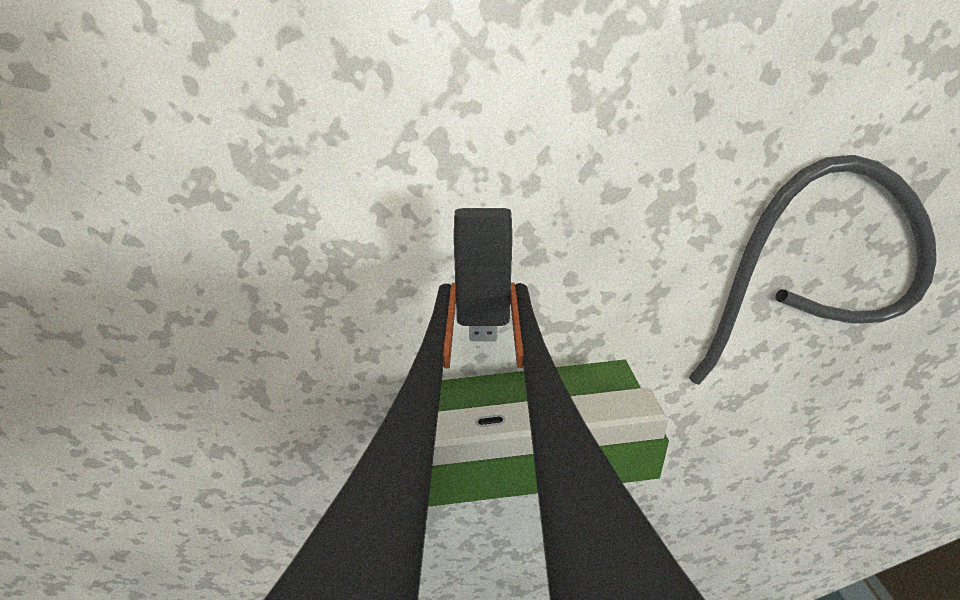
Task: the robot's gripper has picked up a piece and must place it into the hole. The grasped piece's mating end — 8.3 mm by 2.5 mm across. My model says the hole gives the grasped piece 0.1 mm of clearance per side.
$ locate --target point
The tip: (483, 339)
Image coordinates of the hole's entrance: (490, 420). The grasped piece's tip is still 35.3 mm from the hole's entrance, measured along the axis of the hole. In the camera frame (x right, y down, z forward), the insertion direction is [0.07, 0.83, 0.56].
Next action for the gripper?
Tilt the piece's back end 4° left and 2° towards the camera, pivoting on its tip. Twist it 5° counterclockwise, as seen from its back end. Then push it straight in.
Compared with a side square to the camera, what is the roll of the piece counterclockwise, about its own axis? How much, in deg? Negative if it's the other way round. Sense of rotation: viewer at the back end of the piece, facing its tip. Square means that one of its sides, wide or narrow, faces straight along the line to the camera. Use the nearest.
0
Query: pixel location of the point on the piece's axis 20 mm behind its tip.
(483, 280)
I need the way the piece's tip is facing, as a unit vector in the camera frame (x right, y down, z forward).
[0.01, 0.85, 0.53]
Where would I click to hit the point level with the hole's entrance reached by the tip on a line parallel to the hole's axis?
(490, 420)
